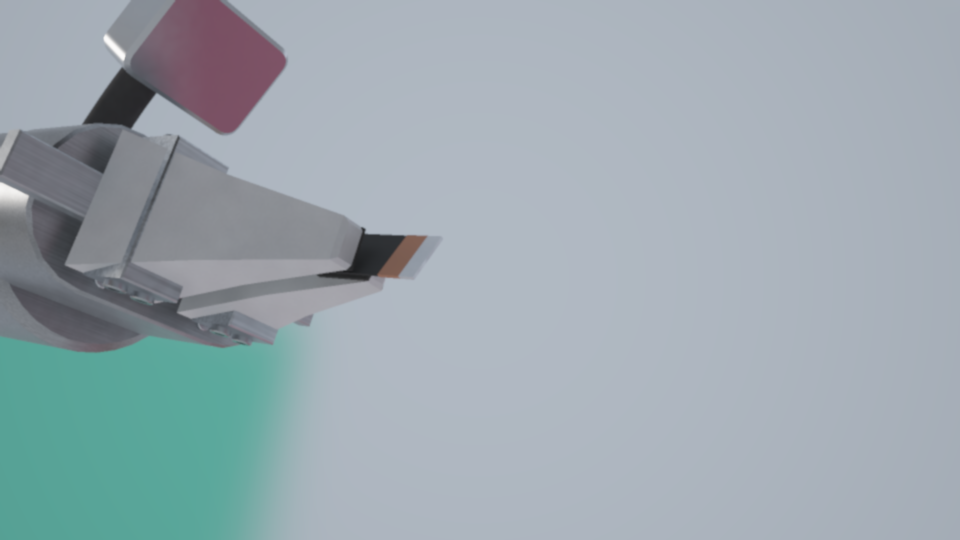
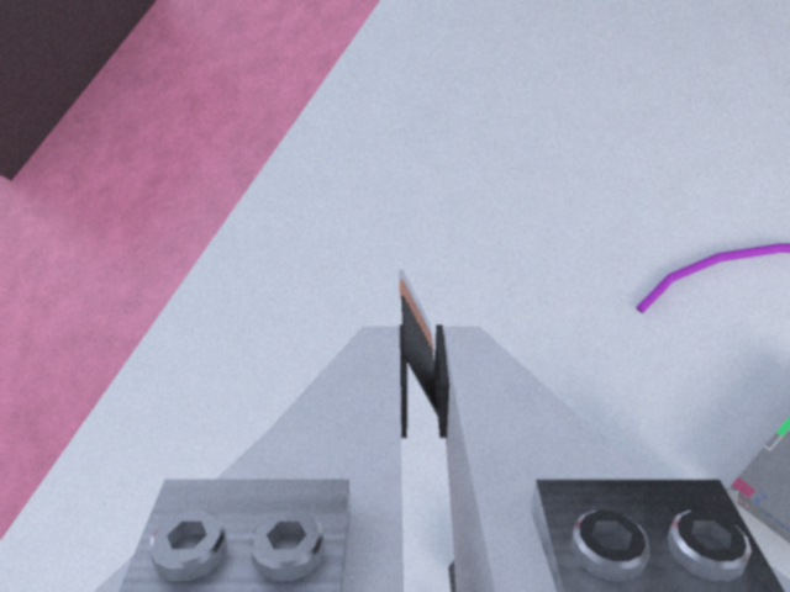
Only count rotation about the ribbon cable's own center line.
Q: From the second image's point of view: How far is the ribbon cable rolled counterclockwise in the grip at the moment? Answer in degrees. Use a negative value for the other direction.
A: 25
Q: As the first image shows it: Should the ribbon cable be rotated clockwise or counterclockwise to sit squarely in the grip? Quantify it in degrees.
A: counterclockwise, 25°
